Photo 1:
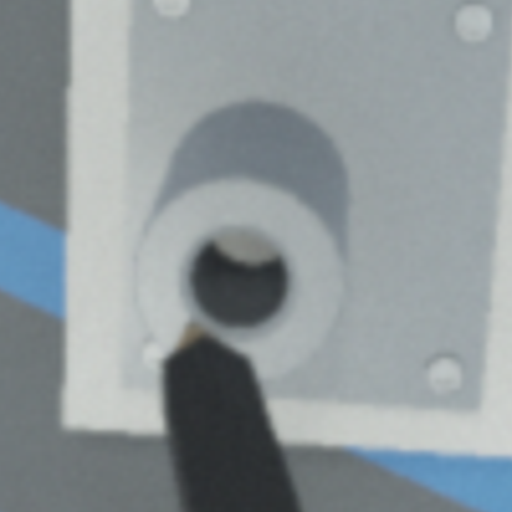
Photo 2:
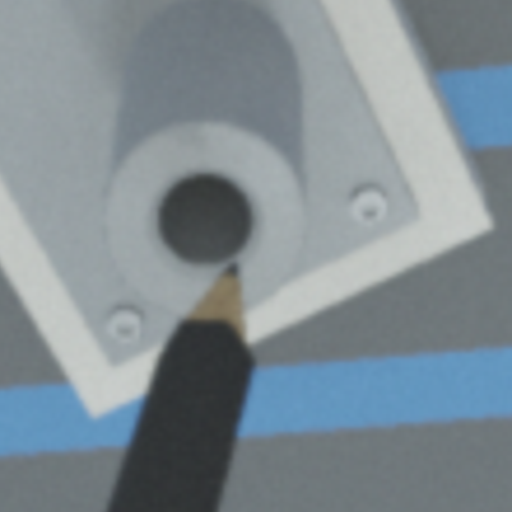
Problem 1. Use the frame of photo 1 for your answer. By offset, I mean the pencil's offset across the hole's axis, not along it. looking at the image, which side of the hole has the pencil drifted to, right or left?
left
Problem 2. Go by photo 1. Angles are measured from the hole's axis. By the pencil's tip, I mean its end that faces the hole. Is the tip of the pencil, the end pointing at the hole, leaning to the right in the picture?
No
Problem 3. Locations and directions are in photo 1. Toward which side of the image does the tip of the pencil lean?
Left
